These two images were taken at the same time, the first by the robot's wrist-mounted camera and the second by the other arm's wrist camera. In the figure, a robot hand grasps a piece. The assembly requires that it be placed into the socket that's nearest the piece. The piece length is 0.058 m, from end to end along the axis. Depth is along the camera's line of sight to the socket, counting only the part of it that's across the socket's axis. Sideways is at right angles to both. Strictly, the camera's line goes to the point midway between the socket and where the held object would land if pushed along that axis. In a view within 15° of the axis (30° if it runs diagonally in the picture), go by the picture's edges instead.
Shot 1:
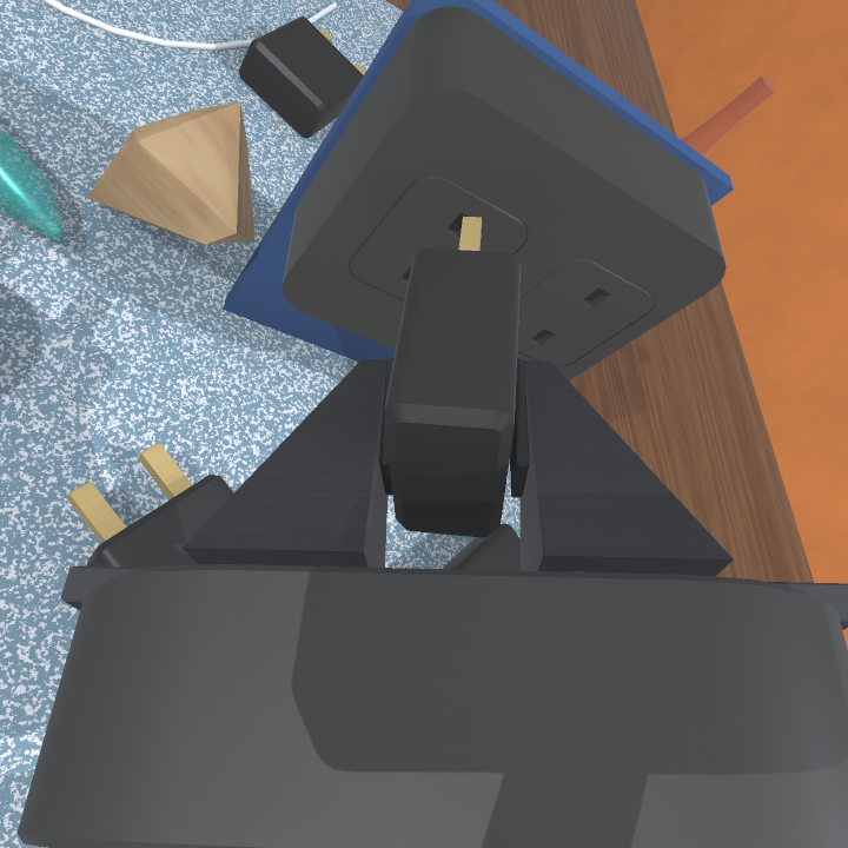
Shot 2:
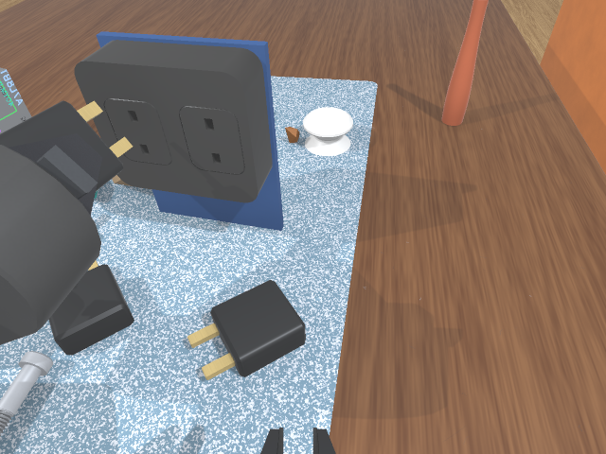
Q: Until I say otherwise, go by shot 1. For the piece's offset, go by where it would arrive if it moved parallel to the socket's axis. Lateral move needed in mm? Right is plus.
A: -8.5 mm
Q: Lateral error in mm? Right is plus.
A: 8.5 mm
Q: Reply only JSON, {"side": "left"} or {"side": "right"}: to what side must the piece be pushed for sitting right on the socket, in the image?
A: {"side": "left"}
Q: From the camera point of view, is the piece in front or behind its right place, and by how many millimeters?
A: In front, 12.8 mm
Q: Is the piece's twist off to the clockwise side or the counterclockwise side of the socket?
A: counterclockwise
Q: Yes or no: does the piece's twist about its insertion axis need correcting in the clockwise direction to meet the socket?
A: Yes
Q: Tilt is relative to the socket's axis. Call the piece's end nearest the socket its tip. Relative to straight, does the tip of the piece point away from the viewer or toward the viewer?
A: away
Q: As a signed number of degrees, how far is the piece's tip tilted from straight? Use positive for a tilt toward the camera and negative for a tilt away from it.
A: -6.8°
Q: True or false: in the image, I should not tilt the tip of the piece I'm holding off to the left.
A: False
